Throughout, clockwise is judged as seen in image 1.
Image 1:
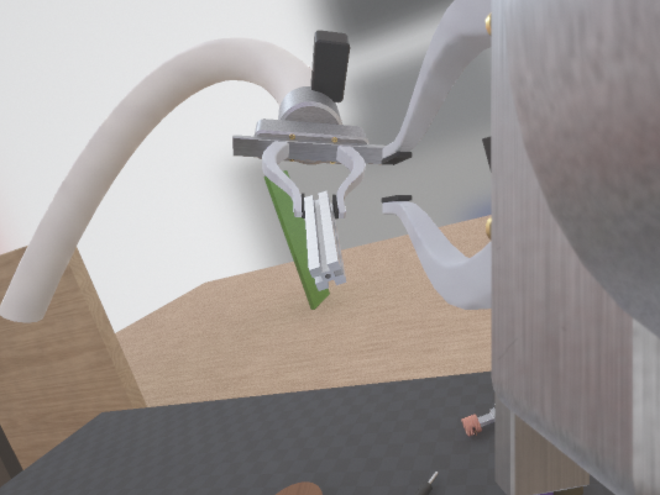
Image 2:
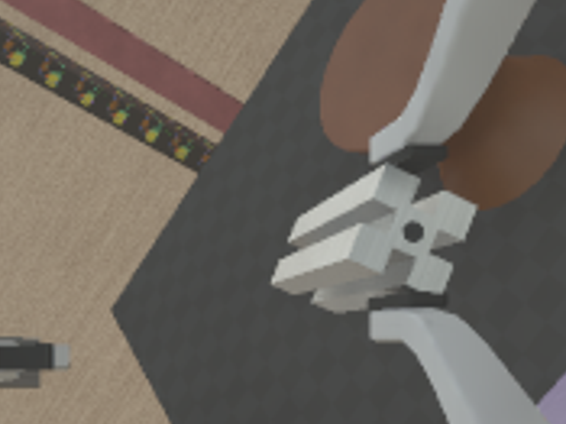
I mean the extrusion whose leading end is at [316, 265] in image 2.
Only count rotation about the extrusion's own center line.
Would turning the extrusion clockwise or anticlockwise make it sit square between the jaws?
clockwise
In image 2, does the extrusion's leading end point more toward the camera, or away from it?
away
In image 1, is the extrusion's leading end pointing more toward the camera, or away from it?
toward
